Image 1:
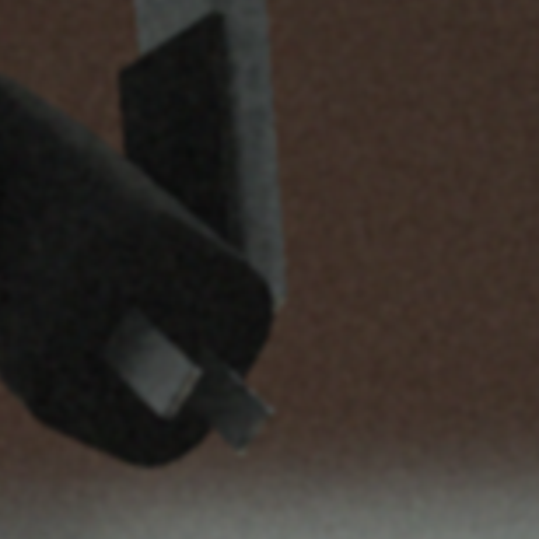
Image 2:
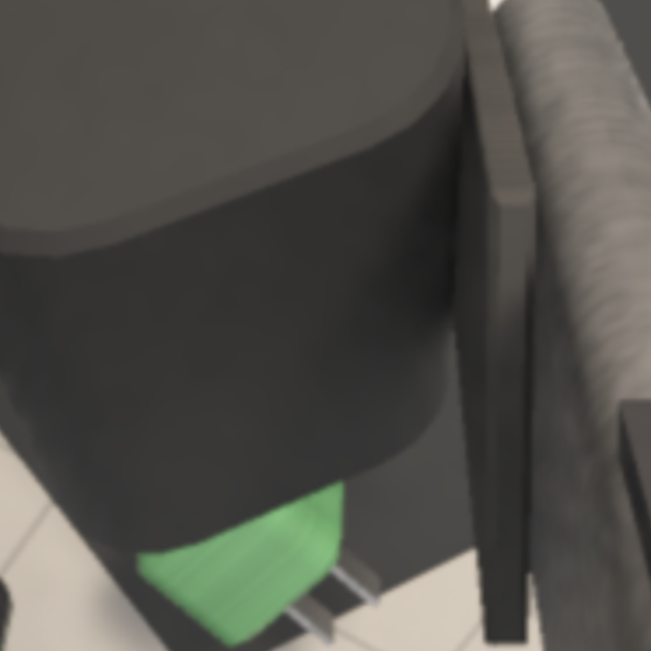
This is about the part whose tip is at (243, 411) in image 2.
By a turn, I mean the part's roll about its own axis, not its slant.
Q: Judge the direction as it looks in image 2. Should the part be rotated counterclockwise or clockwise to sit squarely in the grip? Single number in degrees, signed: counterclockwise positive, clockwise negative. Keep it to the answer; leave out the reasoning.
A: -23

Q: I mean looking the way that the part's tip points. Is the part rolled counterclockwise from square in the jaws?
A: yes

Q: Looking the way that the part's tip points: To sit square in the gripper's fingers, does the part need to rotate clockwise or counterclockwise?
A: clockwise

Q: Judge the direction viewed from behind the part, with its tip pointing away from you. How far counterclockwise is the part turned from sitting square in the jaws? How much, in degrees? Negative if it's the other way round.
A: 23
